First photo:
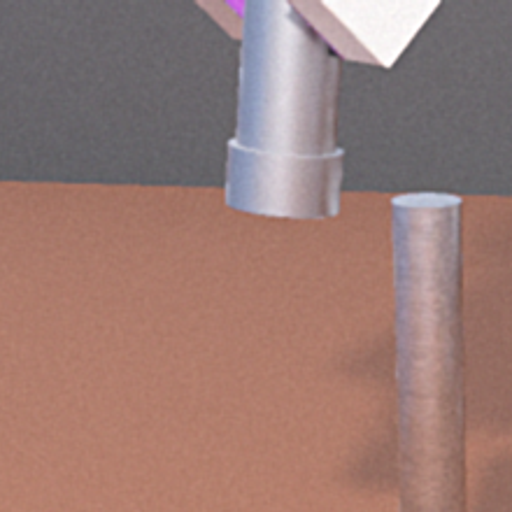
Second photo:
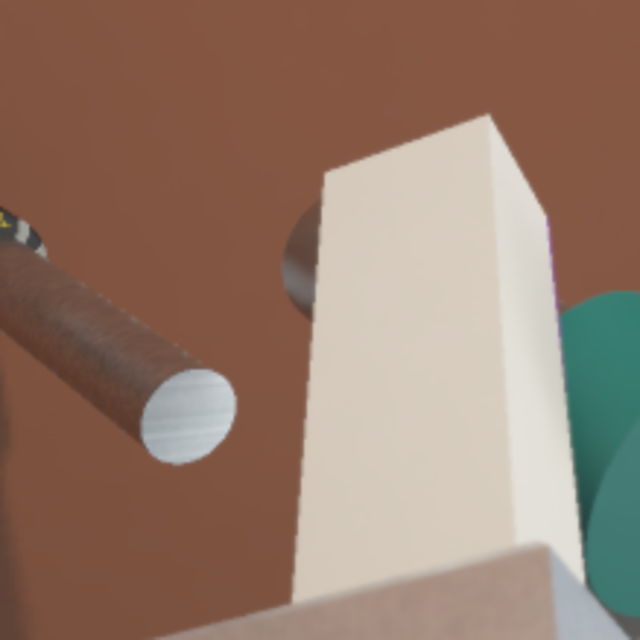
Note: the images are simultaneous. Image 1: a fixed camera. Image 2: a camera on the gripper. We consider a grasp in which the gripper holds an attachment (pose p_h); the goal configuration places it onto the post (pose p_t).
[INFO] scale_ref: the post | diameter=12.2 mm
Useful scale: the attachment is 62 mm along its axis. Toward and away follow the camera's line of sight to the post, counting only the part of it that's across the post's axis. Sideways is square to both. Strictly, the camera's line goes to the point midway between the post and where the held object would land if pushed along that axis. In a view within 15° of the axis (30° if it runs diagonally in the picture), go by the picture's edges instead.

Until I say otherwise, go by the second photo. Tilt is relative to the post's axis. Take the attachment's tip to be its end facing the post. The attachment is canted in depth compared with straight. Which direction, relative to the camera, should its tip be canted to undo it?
Toward the camera
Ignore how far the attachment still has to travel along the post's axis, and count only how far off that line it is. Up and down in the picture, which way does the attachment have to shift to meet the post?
Down
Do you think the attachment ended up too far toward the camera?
No
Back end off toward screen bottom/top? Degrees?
Toward screen bottom, 6°
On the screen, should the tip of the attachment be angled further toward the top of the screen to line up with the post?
No
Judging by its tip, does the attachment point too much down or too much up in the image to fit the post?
up
